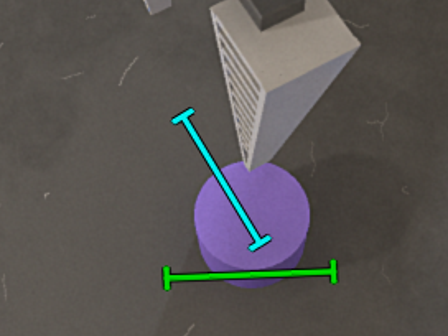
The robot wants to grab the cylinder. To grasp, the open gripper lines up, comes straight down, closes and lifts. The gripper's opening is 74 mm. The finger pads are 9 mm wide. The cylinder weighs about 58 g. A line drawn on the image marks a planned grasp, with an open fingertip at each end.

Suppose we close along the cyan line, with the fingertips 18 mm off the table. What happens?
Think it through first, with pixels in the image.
Open fingertips: (182, 116) and (259, 243)
Way in: a finger hits the cylinder at (269, 228).
Answer: A finger hits the cylinder on the way in.
